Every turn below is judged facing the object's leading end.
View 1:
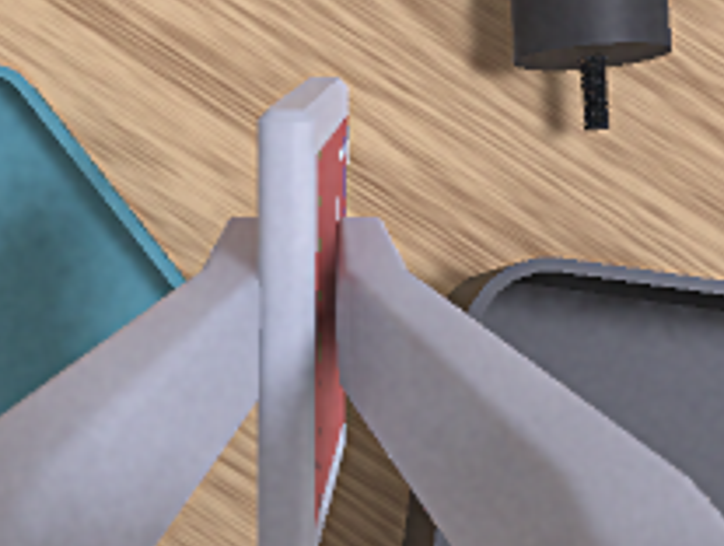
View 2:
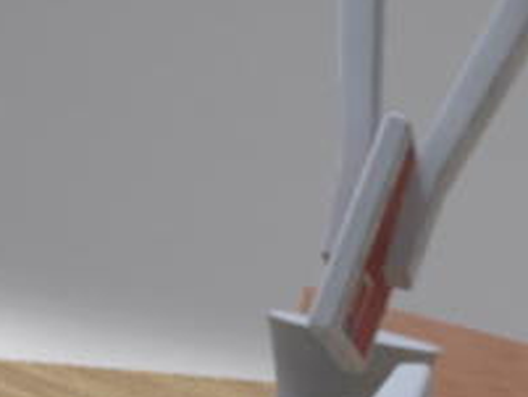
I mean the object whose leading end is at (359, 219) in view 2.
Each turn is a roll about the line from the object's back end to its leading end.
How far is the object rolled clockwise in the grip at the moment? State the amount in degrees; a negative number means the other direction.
6.0
